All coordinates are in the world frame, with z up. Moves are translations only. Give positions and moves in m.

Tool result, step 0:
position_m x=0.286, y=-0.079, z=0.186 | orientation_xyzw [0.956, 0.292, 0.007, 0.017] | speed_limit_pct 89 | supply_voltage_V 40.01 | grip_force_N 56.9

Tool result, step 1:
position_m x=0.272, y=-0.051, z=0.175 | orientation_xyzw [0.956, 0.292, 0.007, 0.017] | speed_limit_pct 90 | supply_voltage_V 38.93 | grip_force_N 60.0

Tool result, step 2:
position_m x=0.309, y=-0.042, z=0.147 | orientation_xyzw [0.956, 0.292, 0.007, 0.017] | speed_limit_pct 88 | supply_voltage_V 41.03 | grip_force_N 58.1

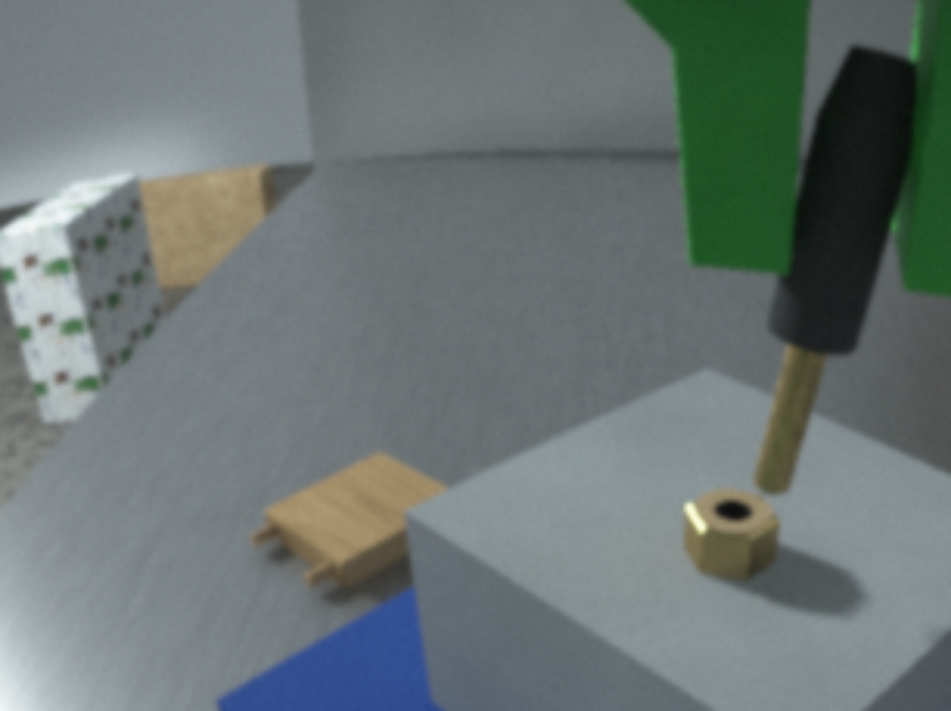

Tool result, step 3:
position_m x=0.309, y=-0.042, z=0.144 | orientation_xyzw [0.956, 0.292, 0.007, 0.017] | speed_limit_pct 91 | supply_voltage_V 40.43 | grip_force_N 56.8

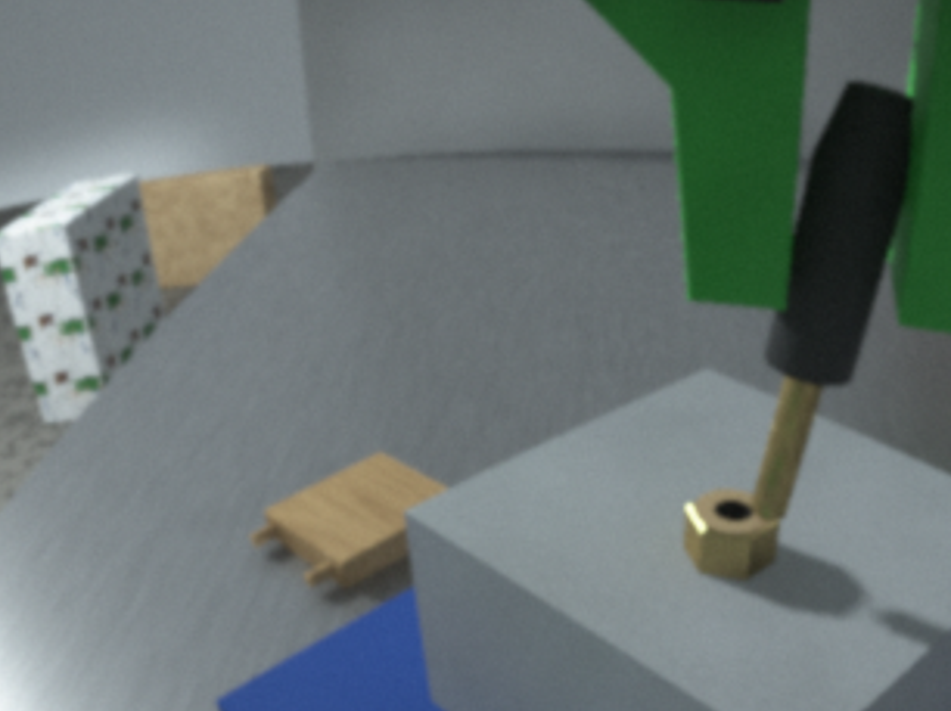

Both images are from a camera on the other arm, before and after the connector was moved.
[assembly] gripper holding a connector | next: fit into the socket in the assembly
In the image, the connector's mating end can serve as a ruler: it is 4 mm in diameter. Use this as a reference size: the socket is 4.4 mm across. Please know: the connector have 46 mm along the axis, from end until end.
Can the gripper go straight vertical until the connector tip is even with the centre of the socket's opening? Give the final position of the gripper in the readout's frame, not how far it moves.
x=0.309, y=-0.042, z=0.143
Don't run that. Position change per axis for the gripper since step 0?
x=0.023, y=0.037, z=-0.042
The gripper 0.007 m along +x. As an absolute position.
x=0.316, y=-0.042, z=0.144
